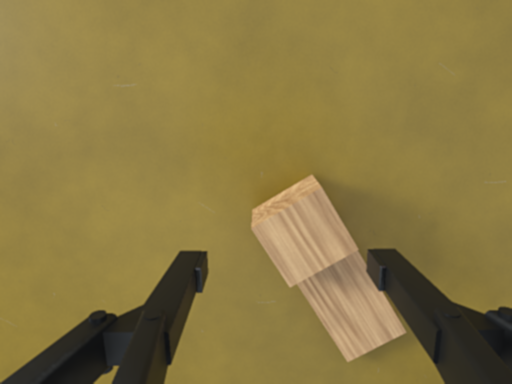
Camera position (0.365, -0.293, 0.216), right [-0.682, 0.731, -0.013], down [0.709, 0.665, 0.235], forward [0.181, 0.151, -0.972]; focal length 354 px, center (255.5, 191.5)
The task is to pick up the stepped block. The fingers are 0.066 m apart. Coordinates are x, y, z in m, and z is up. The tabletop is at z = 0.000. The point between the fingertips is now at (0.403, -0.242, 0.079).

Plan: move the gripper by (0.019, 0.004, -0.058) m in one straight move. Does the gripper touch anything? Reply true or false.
true

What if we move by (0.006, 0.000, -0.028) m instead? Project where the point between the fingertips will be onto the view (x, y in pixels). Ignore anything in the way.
(274, 245)

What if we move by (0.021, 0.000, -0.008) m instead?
(252, 285)

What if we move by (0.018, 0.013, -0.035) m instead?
(275, 272)

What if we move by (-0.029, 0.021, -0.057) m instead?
(342, 208)
